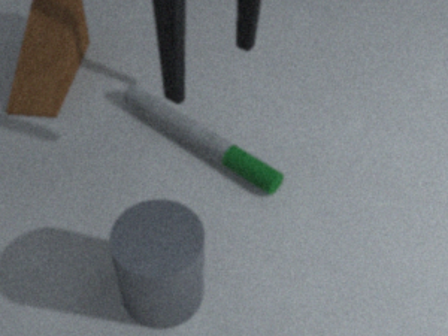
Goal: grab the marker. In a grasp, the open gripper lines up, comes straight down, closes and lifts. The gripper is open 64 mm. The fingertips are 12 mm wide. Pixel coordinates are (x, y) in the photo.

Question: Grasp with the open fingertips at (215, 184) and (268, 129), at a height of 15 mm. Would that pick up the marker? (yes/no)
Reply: no
